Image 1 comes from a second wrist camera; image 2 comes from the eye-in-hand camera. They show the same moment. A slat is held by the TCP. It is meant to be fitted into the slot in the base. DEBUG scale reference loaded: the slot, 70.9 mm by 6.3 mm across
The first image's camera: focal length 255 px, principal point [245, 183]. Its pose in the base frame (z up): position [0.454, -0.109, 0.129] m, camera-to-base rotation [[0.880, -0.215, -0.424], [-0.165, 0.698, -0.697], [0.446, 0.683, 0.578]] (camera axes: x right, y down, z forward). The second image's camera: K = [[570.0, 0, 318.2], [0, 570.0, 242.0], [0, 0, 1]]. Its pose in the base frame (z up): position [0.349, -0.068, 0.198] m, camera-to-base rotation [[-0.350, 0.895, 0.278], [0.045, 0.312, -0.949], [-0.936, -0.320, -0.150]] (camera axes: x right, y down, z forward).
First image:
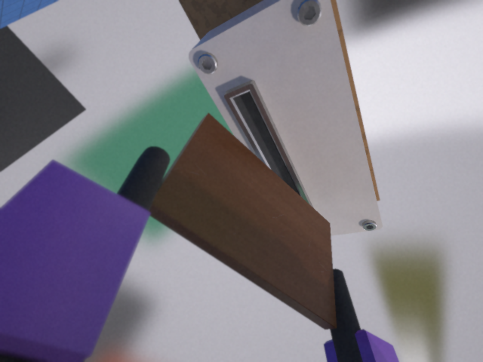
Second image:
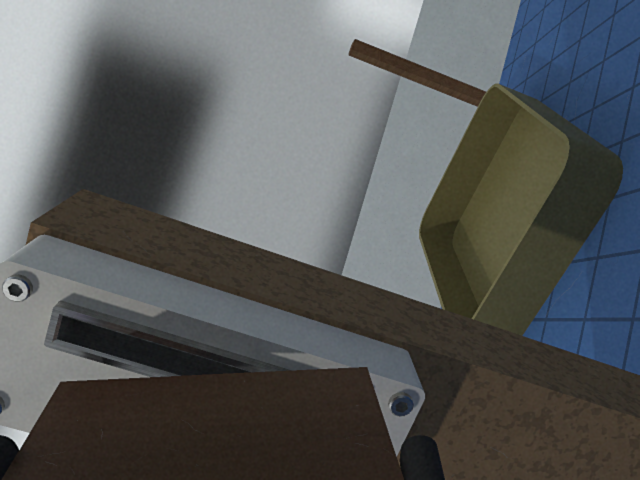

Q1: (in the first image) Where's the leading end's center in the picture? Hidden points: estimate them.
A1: [272, 177]
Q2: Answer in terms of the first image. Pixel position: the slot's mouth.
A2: [280, 172]
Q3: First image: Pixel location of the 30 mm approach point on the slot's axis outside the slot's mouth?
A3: [273, 233]
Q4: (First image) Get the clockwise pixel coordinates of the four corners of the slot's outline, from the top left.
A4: [232, 99], [248, 92], [313, 222], [300, 224]
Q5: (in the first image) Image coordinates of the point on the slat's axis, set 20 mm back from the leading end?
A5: [266, 215]
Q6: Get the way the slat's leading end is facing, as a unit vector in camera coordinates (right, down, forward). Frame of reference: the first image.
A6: [0.19, -0.66, 0.72]
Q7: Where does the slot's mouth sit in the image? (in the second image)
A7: [208, 373]
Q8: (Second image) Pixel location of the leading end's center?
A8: [218, 381]
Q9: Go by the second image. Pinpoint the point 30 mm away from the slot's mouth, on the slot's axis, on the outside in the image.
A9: [186, 458]
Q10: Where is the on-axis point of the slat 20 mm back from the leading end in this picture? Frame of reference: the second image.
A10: [210, 438]
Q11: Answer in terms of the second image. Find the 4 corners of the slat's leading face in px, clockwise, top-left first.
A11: [60, 381], [367, 366], [366, 382], [63, 397]
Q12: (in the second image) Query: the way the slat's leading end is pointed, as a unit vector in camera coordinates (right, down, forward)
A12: [-0.09, -0.33, 0.94]
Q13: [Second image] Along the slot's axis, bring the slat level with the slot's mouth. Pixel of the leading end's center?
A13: [220, 370]
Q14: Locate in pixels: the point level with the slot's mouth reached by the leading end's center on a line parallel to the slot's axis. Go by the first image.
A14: [273, 168]
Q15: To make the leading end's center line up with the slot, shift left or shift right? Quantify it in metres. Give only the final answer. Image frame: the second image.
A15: 0.0026 m left
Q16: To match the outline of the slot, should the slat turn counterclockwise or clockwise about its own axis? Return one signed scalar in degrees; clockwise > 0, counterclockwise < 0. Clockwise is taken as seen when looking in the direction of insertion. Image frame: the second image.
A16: 20
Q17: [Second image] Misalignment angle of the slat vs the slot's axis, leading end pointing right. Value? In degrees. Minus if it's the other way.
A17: -3
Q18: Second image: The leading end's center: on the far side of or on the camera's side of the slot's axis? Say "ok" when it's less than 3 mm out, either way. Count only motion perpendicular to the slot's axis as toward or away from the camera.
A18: ok
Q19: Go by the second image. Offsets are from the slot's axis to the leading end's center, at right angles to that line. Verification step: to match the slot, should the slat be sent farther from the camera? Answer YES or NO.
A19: YES
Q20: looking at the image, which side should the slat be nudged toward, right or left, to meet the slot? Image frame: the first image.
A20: right
